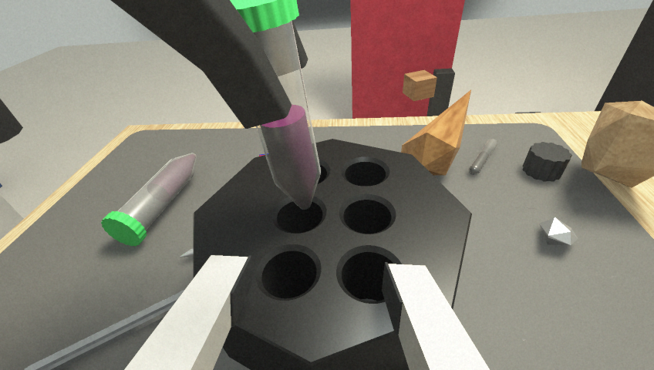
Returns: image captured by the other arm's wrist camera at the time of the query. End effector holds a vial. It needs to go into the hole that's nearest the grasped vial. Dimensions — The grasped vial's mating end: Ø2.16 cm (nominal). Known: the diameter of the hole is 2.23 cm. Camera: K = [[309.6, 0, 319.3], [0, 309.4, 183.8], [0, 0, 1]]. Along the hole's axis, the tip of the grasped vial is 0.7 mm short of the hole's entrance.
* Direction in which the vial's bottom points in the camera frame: [0.16, 0.76, 0.63]
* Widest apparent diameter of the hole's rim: 47 px
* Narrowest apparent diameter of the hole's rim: 32 px
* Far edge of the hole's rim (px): [296, 197]
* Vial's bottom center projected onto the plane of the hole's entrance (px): [305, 206]
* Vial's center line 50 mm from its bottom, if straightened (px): [290, 111]
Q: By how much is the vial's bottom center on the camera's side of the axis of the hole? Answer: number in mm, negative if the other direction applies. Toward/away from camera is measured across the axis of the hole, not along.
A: -3
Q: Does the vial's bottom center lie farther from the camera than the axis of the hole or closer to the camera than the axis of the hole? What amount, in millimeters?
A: Farther, 3 mm
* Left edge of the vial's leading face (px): [299, 206]
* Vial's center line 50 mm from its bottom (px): [280, 112]
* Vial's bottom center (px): [305, 205]
